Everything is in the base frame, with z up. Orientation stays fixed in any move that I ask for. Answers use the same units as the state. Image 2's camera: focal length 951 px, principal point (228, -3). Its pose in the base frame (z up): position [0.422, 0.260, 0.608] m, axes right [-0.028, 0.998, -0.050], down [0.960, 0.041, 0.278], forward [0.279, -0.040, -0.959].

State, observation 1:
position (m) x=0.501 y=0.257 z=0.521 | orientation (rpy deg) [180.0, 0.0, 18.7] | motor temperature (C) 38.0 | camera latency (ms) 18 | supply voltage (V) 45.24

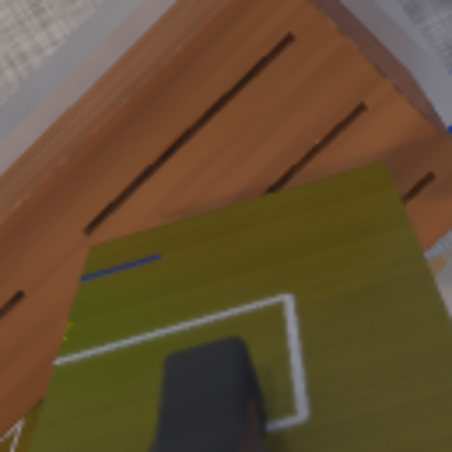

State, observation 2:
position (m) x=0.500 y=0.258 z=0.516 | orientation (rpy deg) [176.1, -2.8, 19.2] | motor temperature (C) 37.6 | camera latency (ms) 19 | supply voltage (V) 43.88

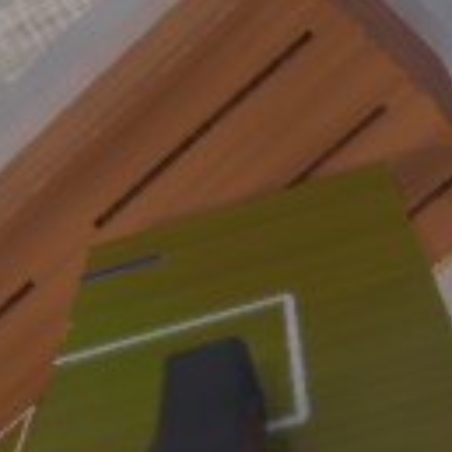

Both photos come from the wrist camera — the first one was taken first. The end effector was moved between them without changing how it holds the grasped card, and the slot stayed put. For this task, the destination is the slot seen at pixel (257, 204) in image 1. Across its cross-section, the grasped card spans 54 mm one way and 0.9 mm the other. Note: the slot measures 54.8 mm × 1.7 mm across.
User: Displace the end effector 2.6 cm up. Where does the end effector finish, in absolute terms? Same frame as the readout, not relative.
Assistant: x=0.500 y=0.258 z=0.542
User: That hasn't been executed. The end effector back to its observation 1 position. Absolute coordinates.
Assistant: x=0.501 y=0.257 z=0.521
